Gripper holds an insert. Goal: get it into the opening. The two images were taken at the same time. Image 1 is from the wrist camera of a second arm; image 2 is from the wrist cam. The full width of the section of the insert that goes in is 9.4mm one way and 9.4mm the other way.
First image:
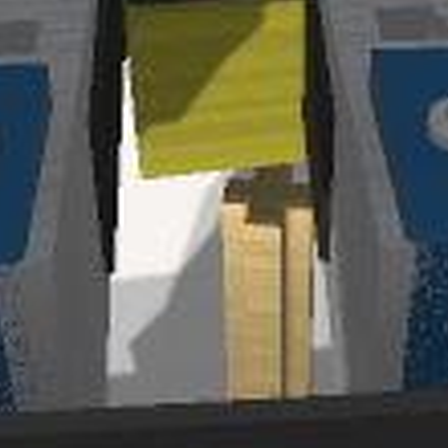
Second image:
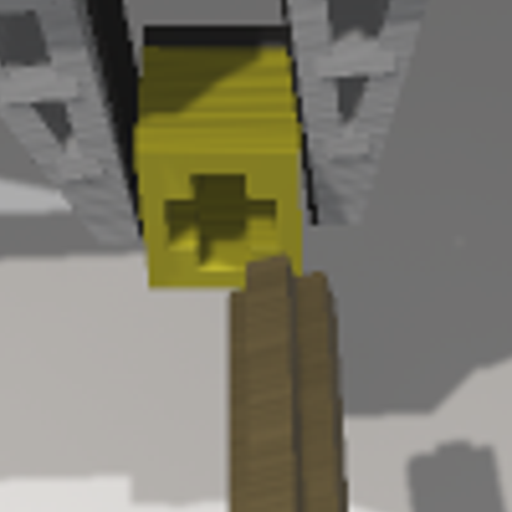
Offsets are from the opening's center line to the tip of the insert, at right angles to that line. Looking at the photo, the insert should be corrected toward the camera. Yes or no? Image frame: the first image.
Yes

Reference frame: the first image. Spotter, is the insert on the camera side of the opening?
No

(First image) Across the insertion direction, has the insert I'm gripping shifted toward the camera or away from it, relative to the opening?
It has shifted away from the camera.

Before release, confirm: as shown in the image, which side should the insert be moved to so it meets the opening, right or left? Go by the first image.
Left
